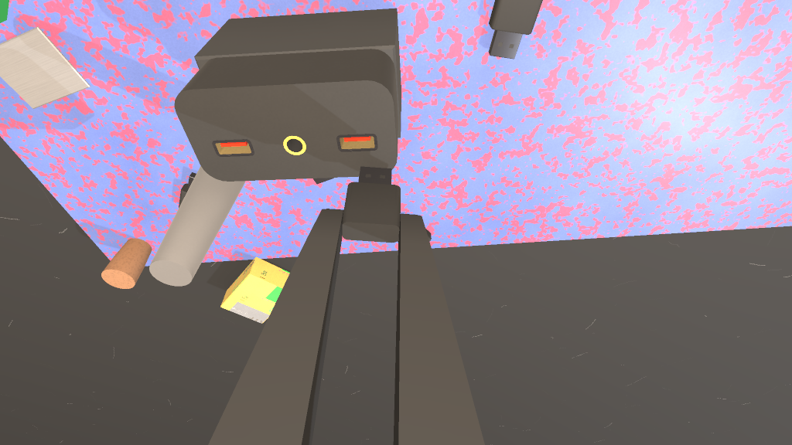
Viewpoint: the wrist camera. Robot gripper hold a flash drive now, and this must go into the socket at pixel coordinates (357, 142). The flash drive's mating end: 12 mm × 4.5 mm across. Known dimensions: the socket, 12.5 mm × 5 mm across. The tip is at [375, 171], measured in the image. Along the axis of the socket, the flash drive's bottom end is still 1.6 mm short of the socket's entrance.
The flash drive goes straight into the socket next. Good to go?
Not yet. Twist the flash drive 8 degrees counterclockwise, as seen from its tail end. Move the flash drive 8.2 mm left and 10.8 mm closer to the camera. Then push it straight in.
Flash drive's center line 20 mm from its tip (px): [372, 206]
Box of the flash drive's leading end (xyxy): [360, 165, 392, 177]
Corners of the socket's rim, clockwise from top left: [339, 137], [373, 136], [374, 147], [341, 149]
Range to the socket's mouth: 15.5 cm
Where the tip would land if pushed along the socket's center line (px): [376, 169]
